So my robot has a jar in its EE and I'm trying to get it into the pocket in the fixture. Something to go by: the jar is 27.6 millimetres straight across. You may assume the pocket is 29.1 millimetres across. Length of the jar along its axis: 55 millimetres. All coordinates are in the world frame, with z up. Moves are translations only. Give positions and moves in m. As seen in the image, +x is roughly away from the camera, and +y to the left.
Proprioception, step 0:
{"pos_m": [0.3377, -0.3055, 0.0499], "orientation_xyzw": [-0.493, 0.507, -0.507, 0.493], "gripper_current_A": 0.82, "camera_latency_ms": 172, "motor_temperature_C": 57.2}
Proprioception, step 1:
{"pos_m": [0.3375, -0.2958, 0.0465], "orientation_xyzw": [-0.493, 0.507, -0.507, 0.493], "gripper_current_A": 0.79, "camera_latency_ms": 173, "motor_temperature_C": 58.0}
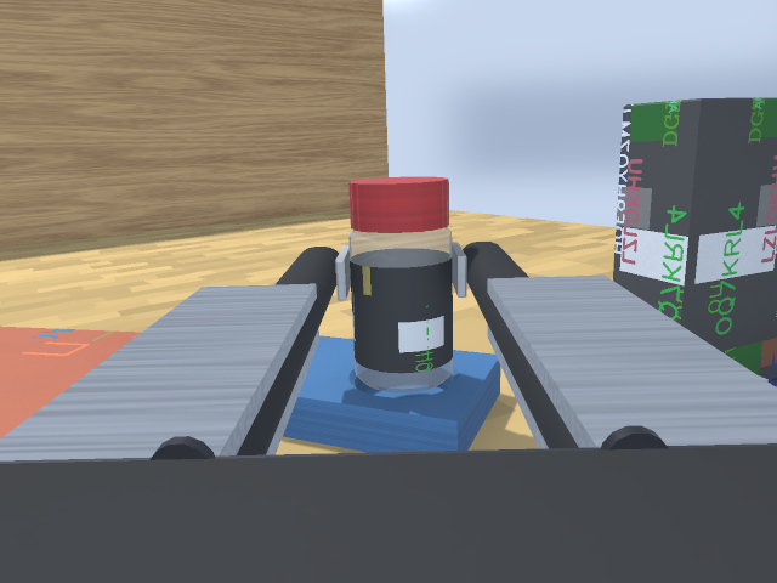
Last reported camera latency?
173 ms
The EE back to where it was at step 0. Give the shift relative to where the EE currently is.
[0.0002, -0.0097, 0.0034]
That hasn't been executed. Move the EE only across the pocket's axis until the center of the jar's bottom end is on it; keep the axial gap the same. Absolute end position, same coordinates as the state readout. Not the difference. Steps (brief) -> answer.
Now at [0.3375, -0.2958, 0.0465]
Move by [0.0042, 0.0000, 0.0000]
x: 0.3375 + 0.0042 = 0.3417
y: -0.2958 + 0.0000 = -0.2958
z: 0.0465 + 0.0000 = 0.0465
So: [0.3417, -0.2958, 0.0465]
